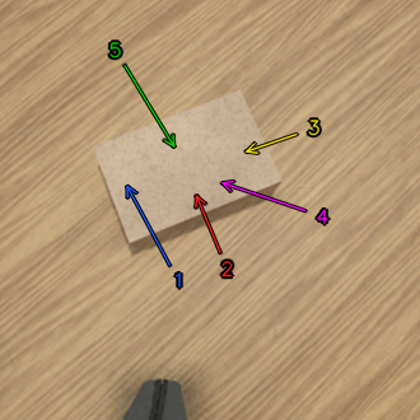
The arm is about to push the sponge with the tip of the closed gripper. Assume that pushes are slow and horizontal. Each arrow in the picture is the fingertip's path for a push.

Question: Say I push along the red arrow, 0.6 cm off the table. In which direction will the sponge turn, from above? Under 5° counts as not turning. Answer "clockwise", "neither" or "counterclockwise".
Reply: neither
